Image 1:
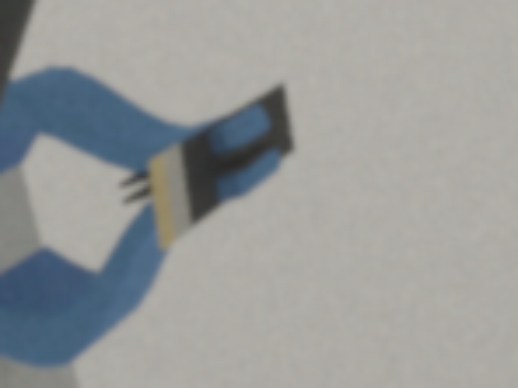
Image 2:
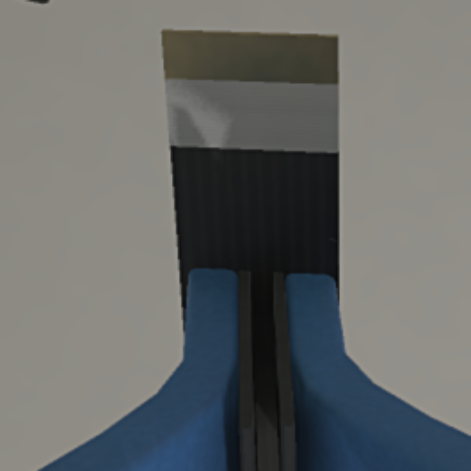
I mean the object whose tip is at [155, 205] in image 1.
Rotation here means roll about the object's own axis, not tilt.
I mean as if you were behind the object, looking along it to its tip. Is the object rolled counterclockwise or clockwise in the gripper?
counterclockwise
